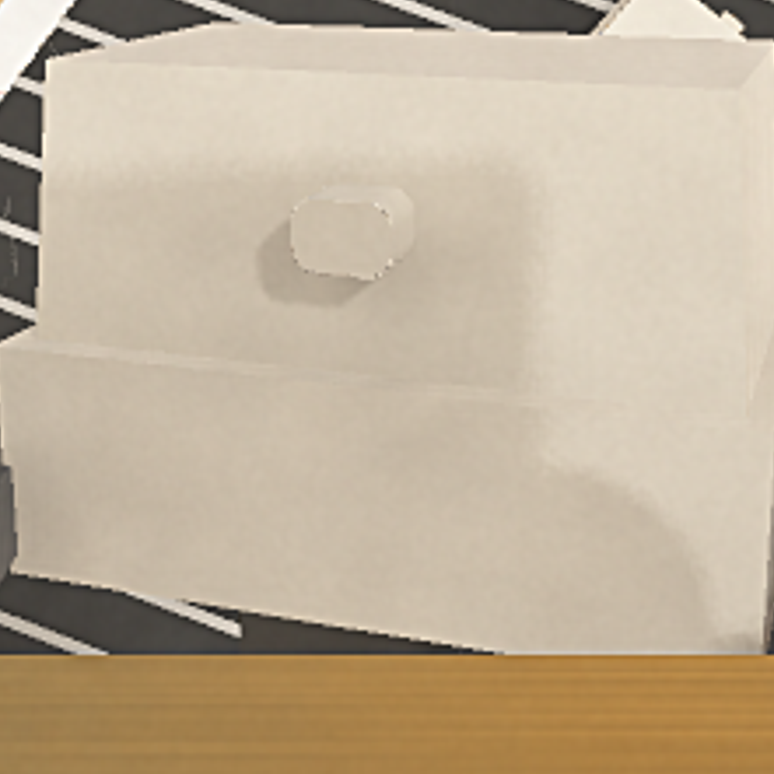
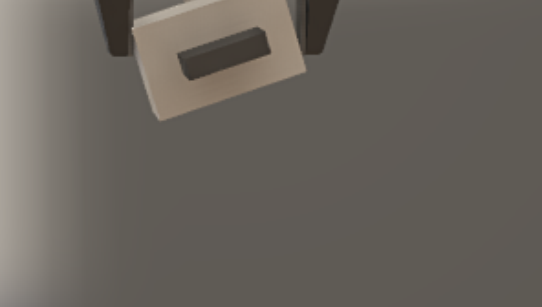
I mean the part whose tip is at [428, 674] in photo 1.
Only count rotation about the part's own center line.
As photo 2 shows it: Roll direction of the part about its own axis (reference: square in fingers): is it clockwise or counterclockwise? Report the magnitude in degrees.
18° counterclockwise
